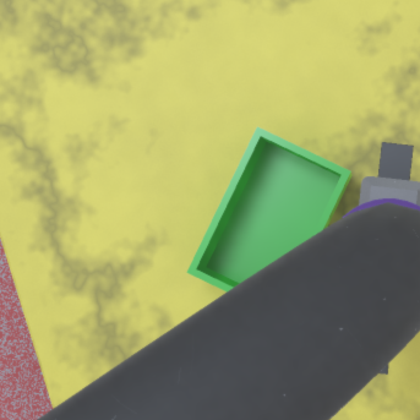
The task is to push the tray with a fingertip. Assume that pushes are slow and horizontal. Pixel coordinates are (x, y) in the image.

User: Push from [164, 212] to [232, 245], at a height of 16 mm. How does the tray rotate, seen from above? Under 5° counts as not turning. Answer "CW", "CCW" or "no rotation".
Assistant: CCW
